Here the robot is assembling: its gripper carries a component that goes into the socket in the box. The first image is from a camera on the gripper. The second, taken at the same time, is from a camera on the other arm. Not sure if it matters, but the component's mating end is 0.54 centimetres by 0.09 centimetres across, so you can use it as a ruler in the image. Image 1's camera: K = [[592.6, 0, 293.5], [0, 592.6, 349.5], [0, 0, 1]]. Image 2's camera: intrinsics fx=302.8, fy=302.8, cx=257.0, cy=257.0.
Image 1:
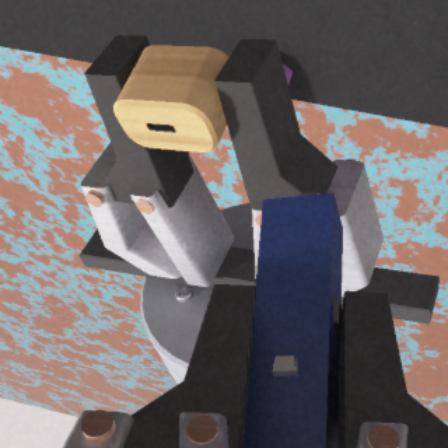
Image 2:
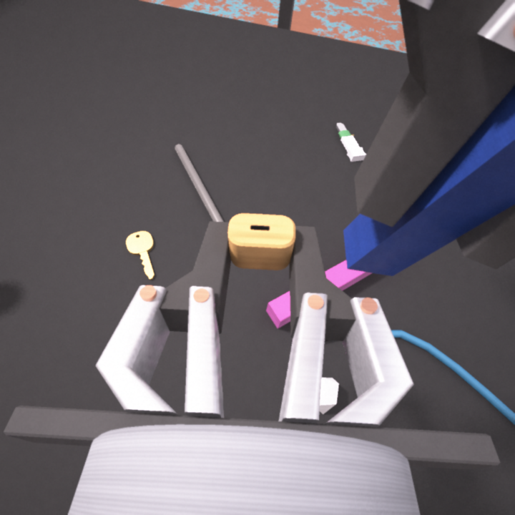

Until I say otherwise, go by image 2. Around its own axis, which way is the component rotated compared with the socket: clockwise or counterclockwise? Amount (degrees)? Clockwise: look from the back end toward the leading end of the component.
counterclockwise, 1 deg

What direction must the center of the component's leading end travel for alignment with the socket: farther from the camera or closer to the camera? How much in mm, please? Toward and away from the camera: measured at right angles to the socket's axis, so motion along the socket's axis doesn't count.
farther, 3.7 mm

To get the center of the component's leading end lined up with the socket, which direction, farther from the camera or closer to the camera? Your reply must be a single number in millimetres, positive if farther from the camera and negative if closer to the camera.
+3.7

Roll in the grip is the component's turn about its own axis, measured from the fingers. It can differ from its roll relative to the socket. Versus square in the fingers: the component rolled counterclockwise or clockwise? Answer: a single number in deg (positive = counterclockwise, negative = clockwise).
+14

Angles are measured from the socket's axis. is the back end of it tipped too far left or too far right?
right

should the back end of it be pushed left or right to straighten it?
left

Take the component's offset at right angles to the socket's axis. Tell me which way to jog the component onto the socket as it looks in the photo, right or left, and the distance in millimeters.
Left, 31.8 millimeters

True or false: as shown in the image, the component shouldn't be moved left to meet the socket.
False
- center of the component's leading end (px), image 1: (305, 194)
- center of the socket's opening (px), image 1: (161, 128)
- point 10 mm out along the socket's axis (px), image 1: (142, 166)
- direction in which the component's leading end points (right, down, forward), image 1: [0.05, -0.93, 0.37]
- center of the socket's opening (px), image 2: (260, 227)
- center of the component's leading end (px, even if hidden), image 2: (358, 260)
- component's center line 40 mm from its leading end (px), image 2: (477, 168)
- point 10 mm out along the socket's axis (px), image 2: (261, 208)
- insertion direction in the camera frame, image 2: [-0.02, 0.50, 0.87]
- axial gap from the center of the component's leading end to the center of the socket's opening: 3.2 mm
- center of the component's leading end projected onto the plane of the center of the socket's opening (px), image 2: (355, 265)
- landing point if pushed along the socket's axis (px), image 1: (309, 182)

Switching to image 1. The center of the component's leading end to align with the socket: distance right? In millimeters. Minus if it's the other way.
-31.5

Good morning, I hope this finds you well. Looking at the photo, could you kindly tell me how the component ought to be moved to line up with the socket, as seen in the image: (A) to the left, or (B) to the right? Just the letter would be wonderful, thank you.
A
